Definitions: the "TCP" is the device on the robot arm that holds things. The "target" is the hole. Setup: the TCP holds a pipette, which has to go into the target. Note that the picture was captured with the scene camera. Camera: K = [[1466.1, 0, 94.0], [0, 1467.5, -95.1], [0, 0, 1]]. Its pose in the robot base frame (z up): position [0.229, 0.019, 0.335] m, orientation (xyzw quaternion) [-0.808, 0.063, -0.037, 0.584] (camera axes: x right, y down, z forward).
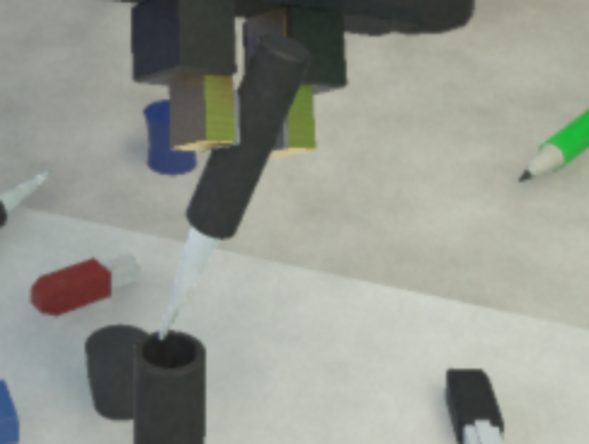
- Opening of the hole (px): (169, 351)
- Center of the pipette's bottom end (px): (161, 337)
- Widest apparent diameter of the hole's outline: 56 px
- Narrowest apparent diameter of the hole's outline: 34 px
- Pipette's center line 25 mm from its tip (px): (189, 272)
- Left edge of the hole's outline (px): (141, 350)
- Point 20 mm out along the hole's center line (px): (169, 295)
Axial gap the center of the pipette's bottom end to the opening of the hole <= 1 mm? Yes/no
Yes
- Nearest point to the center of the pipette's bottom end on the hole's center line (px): (169, 349)
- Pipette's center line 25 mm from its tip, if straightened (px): (161, 268)
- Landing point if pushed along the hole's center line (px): (161, 339)
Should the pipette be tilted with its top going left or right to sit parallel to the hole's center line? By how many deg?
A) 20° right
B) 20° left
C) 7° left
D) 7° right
B
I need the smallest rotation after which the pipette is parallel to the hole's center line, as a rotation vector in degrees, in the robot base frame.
[-3, -20, 0]
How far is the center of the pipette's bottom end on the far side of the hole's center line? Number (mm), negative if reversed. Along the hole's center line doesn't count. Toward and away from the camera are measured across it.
+6.2
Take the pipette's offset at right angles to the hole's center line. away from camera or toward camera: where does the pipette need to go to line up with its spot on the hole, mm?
toward camera, 6.2 mm
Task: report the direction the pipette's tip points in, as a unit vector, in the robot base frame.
[-0.34, 0.05, -0.94]
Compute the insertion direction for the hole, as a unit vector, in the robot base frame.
[0.00, 0.00, -1.00]
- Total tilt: 20°
